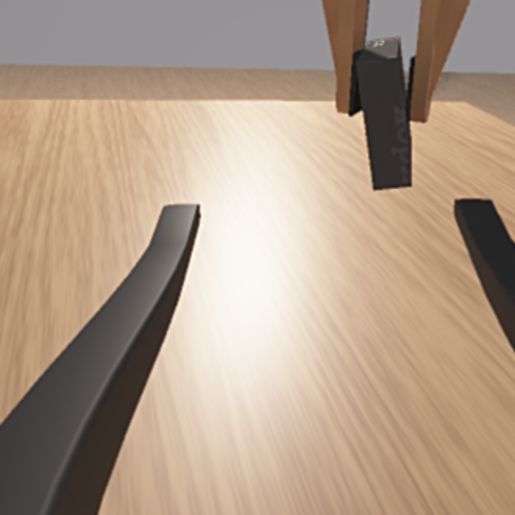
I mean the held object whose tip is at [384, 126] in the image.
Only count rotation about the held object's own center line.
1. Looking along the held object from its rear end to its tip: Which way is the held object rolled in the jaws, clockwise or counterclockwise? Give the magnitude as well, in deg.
11.9° clockwise
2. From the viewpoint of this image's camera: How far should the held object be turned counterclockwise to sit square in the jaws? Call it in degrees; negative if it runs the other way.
-11.9
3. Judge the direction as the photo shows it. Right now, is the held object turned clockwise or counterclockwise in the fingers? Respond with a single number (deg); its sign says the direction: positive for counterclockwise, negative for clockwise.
+11.9
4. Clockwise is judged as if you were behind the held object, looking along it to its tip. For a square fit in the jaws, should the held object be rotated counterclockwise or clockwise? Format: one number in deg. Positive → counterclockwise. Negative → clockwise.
+11.9
